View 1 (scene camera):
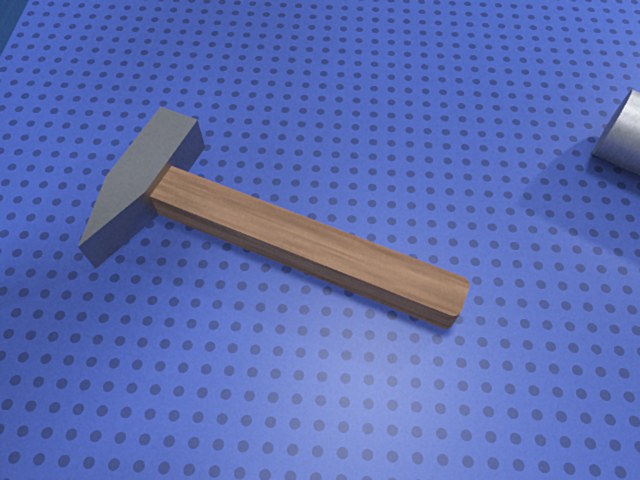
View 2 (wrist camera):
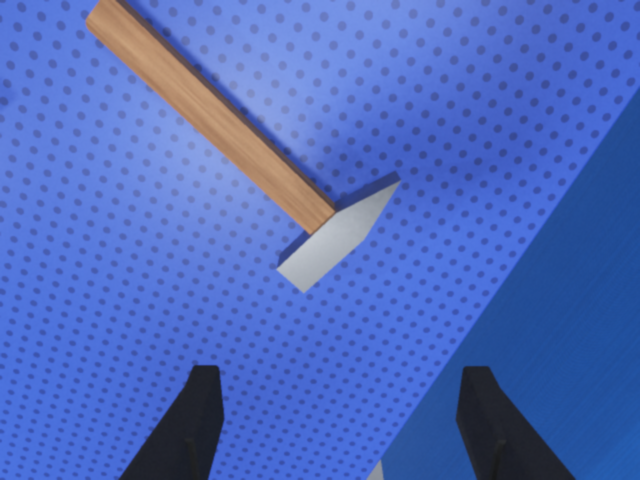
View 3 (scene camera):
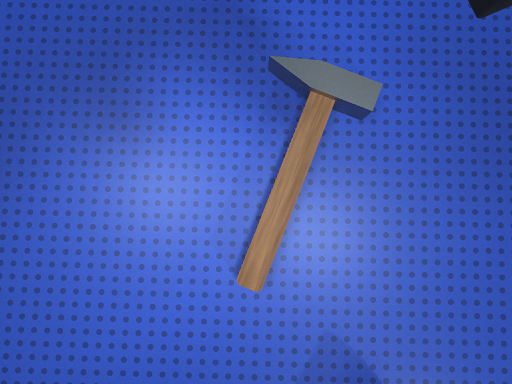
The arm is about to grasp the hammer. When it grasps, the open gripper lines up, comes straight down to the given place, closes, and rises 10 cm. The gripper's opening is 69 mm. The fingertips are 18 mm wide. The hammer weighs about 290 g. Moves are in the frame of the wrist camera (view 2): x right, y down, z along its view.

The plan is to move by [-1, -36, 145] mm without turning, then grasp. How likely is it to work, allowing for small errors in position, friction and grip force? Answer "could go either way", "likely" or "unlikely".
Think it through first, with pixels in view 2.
Open fingertips: [270, 254] and [383, 254]
Their height above the table: 7 mm
Way in: clear.
The fingers overlap it by 16 mm from their tips.
Width at the pads: 39 mm
Once gripped, the pads press on it head-on.
Weight: about 290 g
Center of mass: [321, 224], 22 mm horizontally from the middle of where it's gripped
The pads can hold that.
Answer: likely

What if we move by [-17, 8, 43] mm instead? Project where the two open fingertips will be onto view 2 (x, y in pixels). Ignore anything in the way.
[203, 376] and [381, 377]

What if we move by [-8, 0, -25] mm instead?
[167, 428] and [459, 430]

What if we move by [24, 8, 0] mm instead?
[302, 419] and [539, 420]

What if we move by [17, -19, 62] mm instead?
[292, 299] and [453, 299]
